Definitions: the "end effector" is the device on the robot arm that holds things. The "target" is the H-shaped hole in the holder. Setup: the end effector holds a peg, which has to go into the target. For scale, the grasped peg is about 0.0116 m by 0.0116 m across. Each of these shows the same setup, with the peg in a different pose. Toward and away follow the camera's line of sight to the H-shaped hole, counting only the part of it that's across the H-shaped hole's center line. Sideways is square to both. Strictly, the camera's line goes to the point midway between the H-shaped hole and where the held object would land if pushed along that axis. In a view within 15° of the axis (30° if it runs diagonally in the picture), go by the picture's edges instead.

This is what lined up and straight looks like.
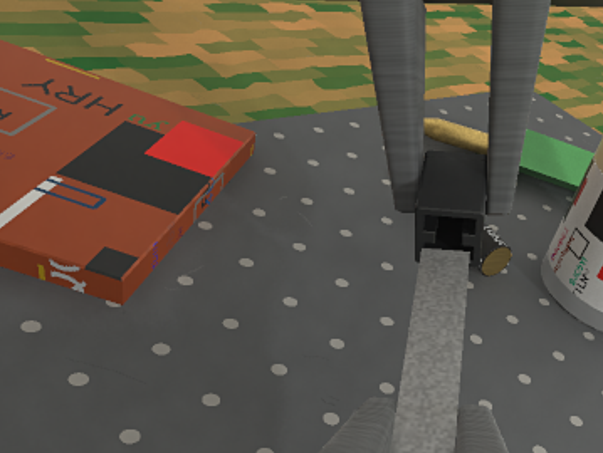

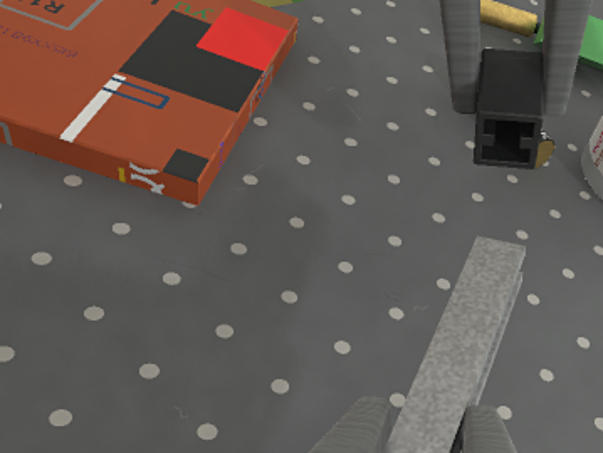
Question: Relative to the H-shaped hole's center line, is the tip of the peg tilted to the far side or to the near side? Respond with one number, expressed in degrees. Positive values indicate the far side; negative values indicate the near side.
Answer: 4
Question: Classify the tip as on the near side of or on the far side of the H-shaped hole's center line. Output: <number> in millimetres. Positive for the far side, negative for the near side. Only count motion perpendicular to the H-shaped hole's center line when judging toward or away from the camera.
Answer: -0.1
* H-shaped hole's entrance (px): (506, 142)
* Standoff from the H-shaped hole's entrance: 41.5 mm

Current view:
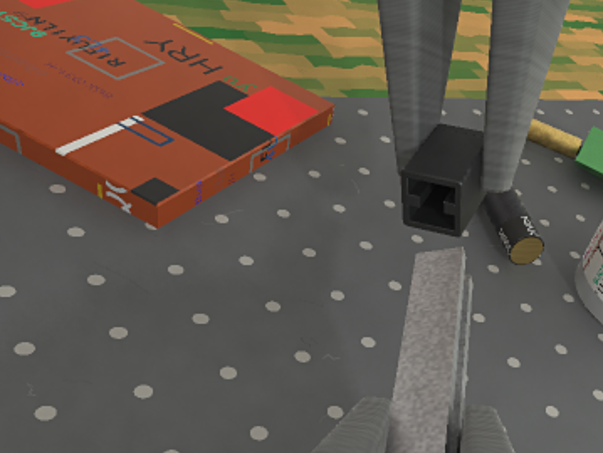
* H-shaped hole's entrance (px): (431, 205)
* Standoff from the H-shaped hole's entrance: 22.5 mm

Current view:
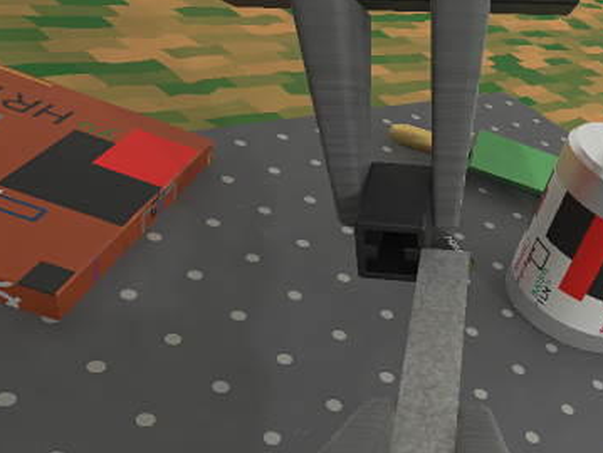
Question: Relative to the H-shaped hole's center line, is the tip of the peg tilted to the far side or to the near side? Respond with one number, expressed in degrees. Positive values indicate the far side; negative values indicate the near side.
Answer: 0
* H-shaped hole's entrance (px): (390, 254)
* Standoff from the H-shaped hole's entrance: 4.0 mm

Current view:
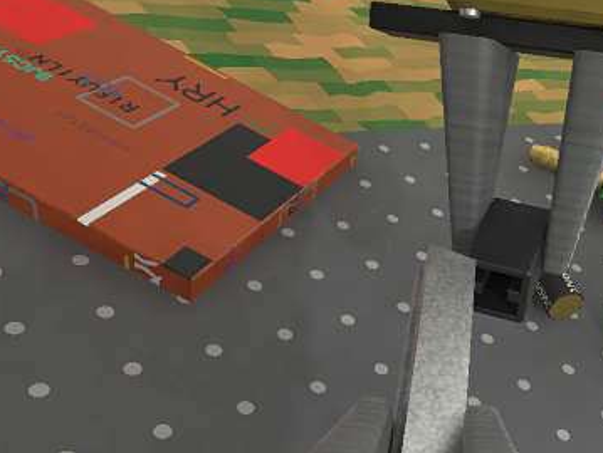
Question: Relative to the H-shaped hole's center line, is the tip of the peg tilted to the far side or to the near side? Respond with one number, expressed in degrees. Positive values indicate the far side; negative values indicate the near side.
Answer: 5
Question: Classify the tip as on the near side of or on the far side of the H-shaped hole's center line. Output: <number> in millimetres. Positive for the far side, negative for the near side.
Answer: -4.3
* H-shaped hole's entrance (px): (493, 292)
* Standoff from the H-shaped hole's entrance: 4.0 mm

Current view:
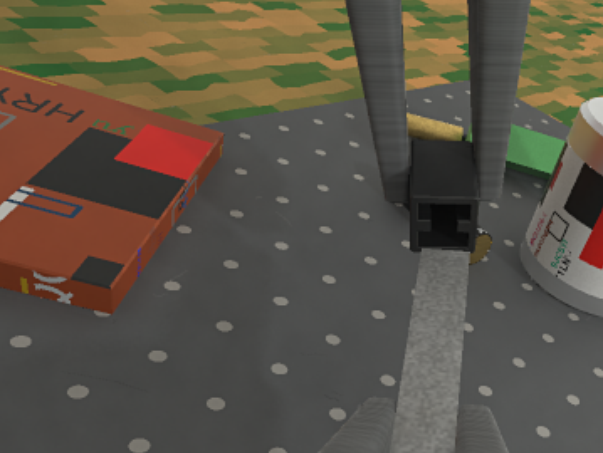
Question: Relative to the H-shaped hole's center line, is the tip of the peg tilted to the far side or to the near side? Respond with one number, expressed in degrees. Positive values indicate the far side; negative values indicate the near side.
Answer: 0
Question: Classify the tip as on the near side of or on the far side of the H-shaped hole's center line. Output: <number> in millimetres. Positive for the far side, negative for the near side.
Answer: 1.6
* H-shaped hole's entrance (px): (443, 226)
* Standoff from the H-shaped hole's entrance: 14.7 mm

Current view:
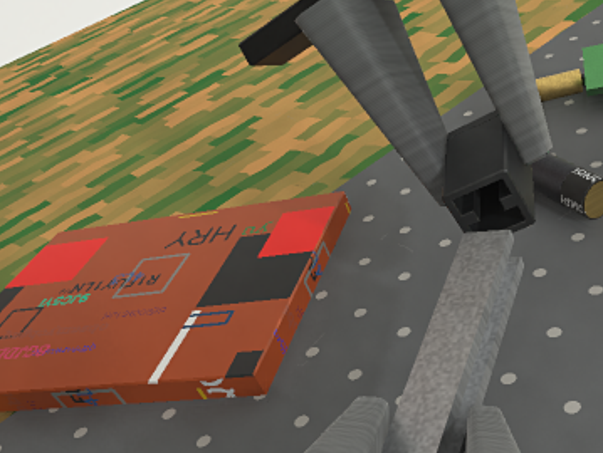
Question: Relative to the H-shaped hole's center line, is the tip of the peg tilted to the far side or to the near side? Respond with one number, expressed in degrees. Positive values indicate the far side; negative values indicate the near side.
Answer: -7
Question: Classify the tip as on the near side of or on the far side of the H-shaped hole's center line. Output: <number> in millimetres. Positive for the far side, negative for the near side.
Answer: 2.5
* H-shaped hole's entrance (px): (489, 211)
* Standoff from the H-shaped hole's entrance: 10.6 mm

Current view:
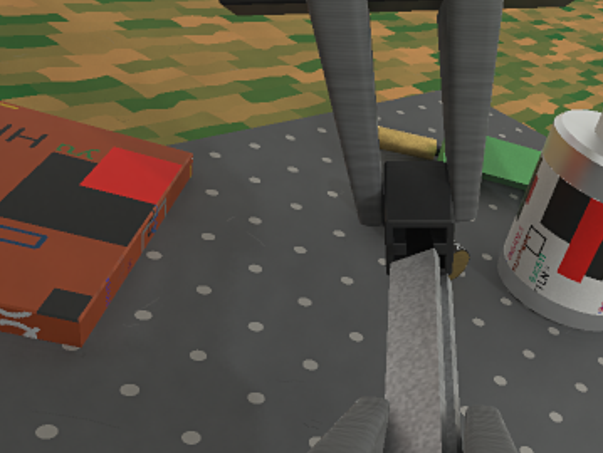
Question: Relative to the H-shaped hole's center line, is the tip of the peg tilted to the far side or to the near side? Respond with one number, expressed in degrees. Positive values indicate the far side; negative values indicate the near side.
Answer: 2
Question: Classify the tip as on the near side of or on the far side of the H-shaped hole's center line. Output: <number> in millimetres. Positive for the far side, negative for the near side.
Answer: 0.8
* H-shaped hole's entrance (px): (419, 249)
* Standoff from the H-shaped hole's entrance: 8.0 mm
